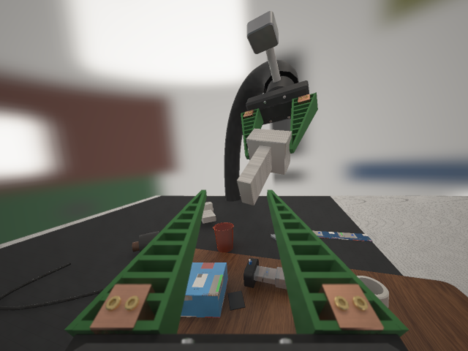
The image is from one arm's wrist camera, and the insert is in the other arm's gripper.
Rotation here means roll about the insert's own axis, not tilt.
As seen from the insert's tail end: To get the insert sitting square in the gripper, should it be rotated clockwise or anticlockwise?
Clockwise

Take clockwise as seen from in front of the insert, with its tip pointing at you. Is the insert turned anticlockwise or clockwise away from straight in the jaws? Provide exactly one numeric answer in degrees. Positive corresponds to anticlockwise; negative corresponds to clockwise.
-12

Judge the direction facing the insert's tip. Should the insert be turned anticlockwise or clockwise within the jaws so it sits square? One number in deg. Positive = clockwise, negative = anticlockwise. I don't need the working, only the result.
-12

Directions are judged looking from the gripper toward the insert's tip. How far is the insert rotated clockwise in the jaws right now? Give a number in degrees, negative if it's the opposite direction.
-12
